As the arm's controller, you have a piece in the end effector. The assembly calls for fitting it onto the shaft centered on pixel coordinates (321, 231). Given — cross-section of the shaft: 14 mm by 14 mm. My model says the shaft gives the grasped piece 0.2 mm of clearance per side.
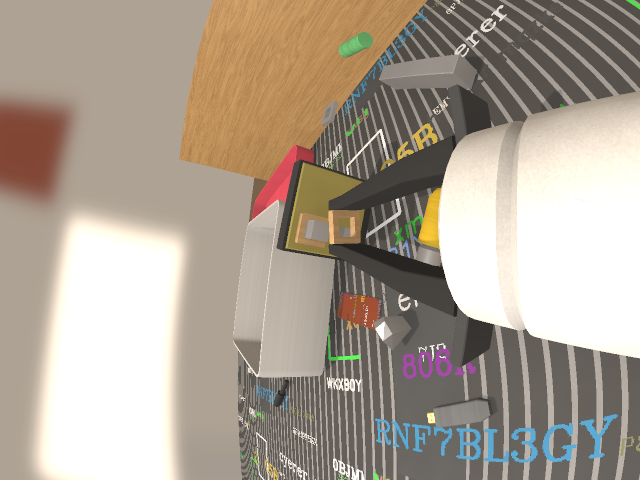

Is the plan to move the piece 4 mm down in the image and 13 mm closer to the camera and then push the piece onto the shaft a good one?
No. Swing the piece's rear end 7 deg down in the image and 6 deg closer to the camera, pivoting on its leading end. Twist it 12 deg clockwise, as seen from its rear end. Then make that move, and slide it straight on.

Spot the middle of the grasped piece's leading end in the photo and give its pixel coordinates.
(342, 227)

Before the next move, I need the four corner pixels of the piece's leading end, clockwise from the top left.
(328, 210), (354, 211), (355, 243), (329, 244)

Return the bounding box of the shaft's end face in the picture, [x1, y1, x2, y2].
[310, 220, 331, 242]

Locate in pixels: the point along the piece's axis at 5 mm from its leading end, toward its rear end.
(346, 226)

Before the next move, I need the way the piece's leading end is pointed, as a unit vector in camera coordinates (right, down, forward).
[-0.53, 0.07, 0.84]

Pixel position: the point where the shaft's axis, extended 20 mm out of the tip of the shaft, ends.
(333, 232)

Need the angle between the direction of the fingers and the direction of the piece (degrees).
7 deg

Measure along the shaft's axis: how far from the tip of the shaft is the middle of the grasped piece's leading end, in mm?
9 mm

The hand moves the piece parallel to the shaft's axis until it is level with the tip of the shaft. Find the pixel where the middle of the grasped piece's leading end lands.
(336, 226)

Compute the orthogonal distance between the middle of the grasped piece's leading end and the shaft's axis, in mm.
13 mm
